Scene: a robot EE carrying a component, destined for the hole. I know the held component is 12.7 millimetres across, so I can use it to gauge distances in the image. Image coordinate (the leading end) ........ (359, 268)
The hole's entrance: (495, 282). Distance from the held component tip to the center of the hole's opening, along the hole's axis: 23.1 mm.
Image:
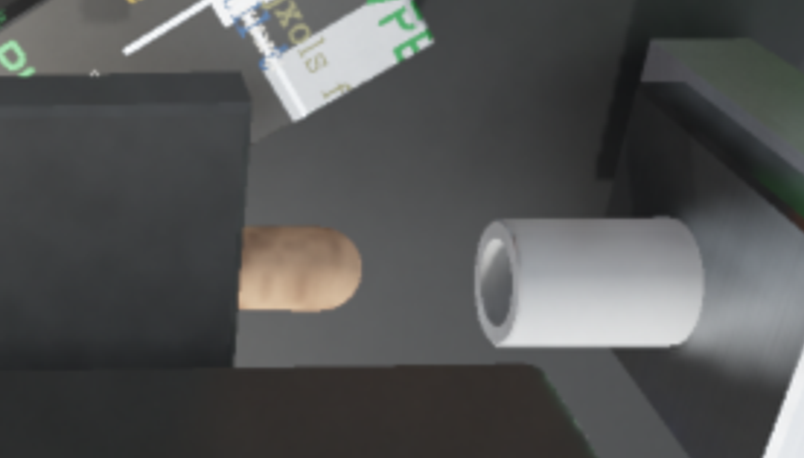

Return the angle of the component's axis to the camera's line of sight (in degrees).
77

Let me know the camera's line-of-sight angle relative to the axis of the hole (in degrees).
70

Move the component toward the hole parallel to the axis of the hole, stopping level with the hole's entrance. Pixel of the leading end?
(512, 267)

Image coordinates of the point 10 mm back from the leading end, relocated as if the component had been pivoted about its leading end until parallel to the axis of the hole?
(293, 269)

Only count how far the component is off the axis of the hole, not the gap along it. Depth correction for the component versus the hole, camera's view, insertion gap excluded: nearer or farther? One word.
farther

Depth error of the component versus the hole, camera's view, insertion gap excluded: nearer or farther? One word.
nearer

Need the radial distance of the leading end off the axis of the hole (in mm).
8
